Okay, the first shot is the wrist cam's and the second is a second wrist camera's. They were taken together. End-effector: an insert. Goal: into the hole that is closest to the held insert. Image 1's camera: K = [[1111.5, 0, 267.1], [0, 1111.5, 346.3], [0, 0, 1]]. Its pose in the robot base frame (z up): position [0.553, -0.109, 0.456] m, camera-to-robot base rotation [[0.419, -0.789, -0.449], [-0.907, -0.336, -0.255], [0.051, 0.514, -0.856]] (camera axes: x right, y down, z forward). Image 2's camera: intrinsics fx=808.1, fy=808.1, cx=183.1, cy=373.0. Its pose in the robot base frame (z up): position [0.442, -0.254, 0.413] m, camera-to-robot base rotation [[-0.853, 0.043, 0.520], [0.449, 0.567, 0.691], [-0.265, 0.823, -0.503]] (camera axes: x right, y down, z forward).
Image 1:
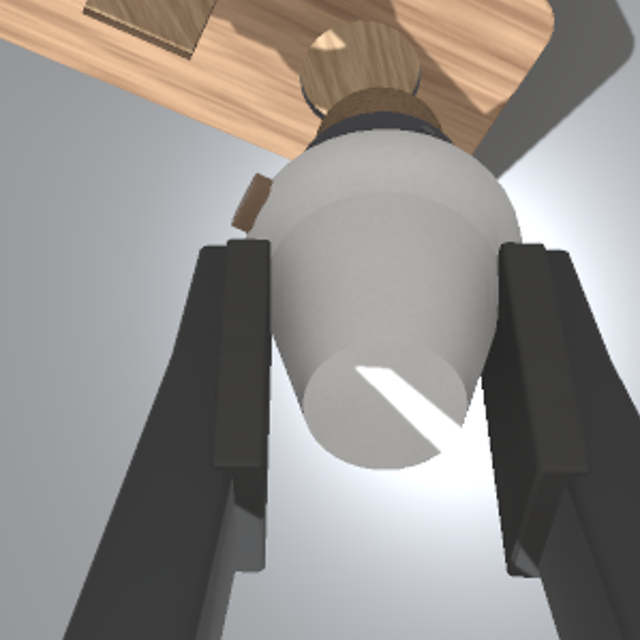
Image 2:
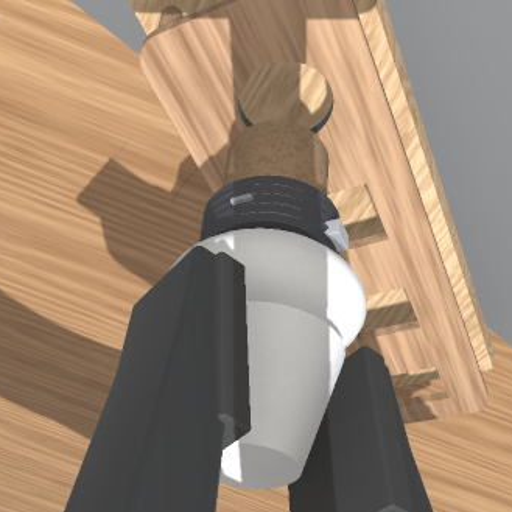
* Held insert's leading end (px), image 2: (277,157)
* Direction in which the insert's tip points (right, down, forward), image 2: [0.13, -0.86, 0.49]
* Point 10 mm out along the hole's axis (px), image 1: (362,106)
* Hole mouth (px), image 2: (285,104)
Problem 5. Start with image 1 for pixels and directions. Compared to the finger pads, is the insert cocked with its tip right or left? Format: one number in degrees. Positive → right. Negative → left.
3
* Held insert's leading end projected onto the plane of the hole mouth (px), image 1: (373,83)
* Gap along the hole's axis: 21 mm
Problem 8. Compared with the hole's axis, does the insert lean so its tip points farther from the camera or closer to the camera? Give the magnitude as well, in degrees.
6° farther
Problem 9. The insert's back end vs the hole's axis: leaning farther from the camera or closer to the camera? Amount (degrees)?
6° closer
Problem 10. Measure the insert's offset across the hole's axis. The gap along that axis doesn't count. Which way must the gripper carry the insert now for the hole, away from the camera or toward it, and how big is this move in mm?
Toward the camera, 1 mm.
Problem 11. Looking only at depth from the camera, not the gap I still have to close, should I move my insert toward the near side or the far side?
Toward the near side.
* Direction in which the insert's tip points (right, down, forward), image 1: [0.07, -0.56, 0.82]
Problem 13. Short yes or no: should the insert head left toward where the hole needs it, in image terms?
Yes
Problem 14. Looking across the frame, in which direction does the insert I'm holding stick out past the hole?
To the right.
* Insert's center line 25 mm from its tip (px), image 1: (380,221)
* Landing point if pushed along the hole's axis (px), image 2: (281,94)
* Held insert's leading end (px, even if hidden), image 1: (379,146)
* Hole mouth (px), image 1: (360,77)
